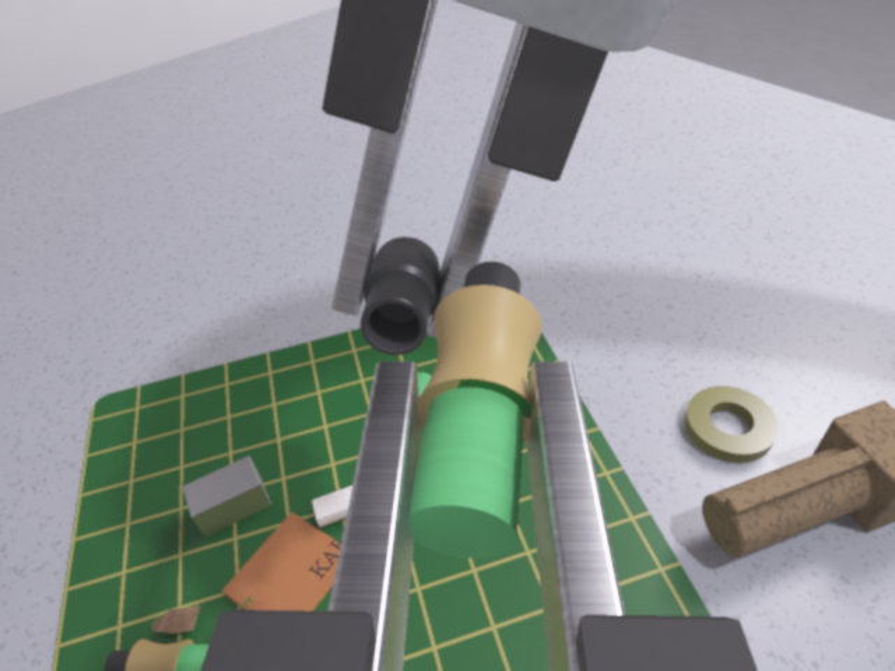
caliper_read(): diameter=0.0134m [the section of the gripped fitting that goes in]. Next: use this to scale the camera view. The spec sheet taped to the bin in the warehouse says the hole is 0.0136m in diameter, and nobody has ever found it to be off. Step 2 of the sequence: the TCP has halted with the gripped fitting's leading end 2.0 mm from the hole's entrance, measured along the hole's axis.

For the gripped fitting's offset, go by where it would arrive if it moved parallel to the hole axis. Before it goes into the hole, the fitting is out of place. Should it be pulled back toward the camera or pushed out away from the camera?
Pushed out

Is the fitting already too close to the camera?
Yes

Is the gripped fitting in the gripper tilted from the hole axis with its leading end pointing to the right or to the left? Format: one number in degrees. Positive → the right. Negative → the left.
5

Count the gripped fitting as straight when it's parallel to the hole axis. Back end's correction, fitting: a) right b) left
a

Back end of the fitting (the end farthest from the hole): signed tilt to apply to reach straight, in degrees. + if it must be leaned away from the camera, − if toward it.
-16°

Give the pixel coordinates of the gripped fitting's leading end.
(492, 281)

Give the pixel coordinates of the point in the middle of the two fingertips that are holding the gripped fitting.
(474, 406)

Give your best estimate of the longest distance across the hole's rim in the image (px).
54 px

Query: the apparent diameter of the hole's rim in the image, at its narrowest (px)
46 px

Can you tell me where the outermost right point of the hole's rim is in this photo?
(420, 330)

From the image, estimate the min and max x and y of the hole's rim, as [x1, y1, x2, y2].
[366, 304, 419, 350]

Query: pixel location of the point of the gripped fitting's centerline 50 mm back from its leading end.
(470, 460)

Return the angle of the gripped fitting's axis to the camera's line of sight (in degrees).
41°

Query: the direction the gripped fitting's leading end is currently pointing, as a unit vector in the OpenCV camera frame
[0.13, -0.72, 0.68]

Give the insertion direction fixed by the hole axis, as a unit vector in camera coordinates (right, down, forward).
[0.03, -0.51, 0.86]

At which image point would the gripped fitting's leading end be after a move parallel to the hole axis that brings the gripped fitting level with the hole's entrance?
(492, 278)

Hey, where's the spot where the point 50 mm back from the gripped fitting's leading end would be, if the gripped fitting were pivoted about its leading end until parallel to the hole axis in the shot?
(501, 410)
